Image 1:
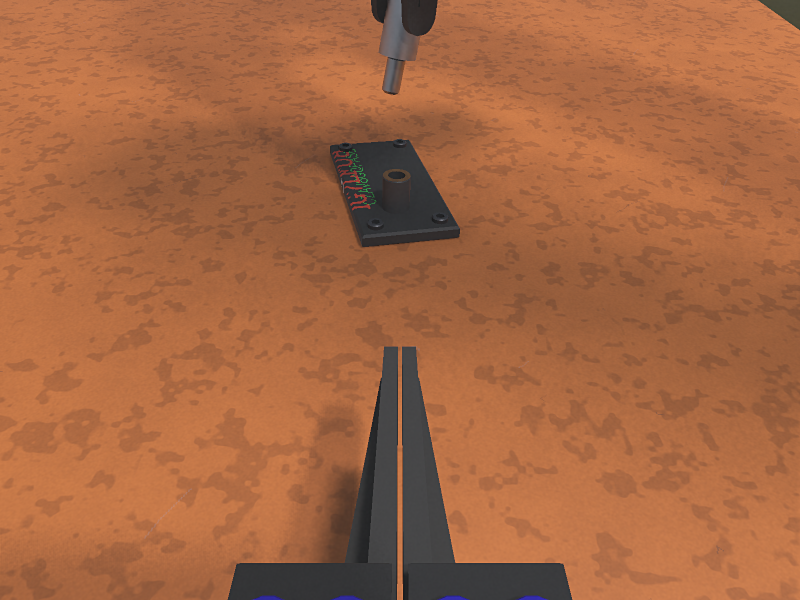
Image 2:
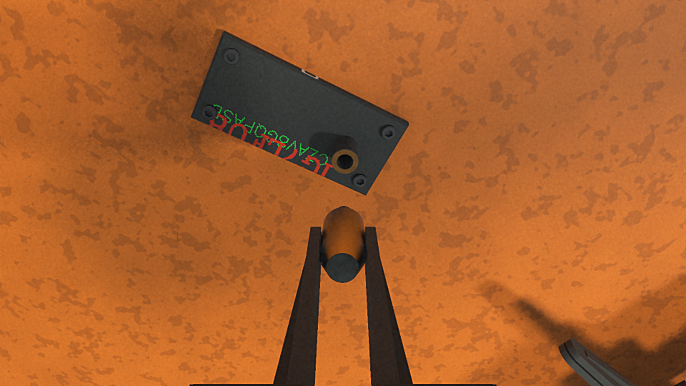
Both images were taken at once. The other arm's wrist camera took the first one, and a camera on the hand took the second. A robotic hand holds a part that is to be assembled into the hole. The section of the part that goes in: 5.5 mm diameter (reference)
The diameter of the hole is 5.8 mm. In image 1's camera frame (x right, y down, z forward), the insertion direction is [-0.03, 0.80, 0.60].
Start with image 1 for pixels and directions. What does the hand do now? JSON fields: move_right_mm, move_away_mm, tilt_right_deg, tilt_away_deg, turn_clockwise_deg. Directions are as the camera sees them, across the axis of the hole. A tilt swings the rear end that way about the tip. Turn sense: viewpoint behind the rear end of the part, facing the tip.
{"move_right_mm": 2.8, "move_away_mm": 1.8, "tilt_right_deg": -10, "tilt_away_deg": -9, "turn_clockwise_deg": 0}
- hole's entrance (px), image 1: (396, 175)
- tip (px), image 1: (390, 93)
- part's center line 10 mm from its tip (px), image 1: (396, 59)
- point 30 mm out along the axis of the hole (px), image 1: (399, 86)
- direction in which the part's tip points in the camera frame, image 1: [-0.20, 0.87, 0.46]
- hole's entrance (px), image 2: (344, 161)
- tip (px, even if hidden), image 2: (343, 213)
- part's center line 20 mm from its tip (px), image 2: (343, 238)
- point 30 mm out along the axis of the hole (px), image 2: (345, 206)
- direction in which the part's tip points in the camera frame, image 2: [0.01, -0.28, 0.96]
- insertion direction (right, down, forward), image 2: [0.00, -0.49, 0.87]
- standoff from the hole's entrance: 29 mm
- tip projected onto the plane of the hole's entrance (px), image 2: (343, 170)
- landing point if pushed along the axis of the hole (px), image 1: (388, 177)
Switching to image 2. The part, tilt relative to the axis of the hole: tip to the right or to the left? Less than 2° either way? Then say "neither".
neither
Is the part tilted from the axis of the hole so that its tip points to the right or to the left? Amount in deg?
0°
